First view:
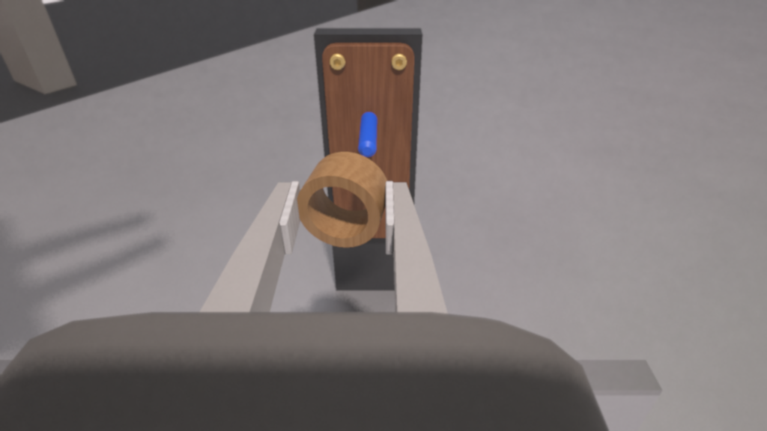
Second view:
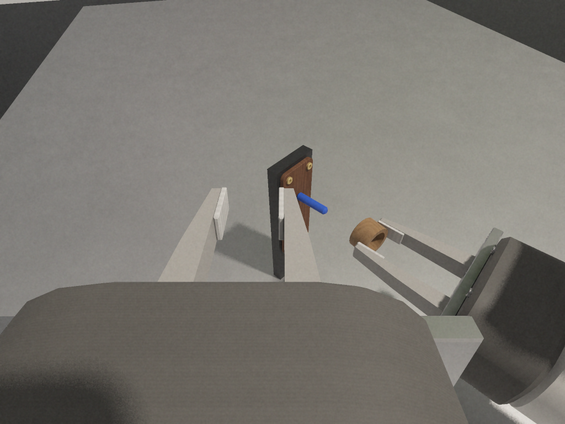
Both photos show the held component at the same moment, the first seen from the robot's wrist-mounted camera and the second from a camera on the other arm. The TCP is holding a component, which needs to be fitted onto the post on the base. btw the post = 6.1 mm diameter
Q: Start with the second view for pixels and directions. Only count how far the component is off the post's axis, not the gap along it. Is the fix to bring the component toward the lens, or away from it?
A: Away from the lens, 6 mm.
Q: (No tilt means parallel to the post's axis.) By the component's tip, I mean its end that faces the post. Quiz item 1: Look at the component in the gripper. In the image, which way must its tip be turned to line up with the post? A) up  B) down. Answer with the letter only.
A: B
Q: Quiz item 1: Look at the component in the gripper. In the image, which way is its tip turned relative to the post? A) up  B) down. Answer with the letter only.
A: A
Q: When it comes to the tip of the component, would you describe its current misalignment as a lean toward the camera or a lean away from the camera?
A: Away
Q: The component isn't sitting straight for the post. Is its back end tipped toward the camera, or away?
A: Toward
